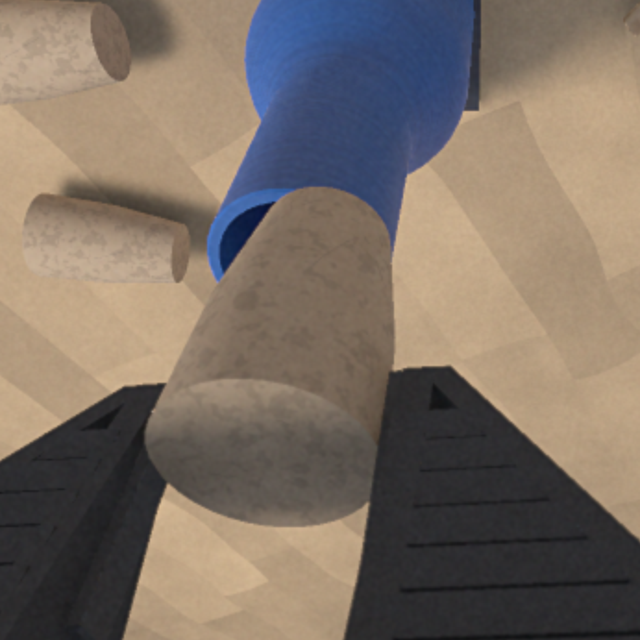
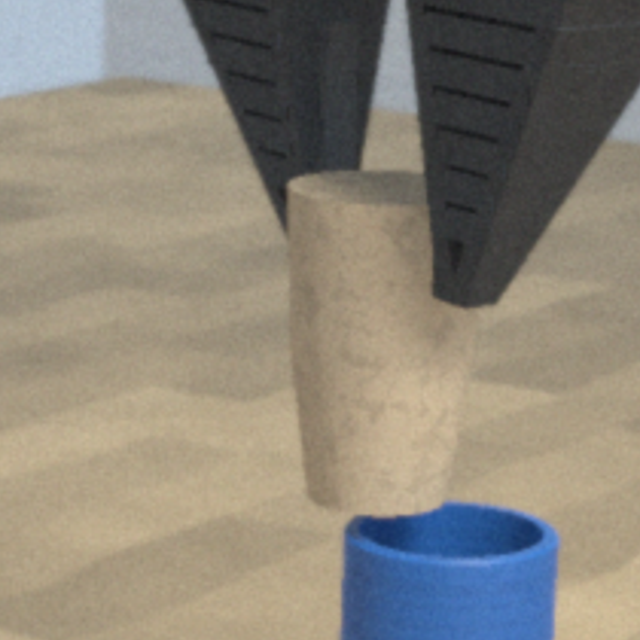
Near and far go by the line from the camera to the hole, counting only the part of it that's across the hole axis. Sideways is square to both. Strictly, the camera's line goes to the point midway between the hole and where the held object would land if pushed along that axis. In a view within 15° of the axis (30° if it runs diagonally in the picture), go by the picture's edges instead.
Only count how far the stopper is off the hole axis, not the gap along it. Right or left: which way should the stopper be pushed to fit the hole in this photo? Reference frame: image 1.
It should be pushed to the left.
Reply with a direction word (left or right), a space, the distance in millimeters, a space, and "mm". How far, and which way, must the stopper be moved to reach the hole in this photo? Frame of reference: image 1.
left 2.7 mm
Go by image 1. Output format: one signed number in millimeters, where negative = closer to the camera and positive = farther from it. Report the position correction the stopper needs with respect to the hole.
8.7
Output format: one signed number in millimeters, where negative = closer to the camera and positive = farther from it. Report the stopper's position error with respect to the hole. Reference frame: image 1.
-8.7
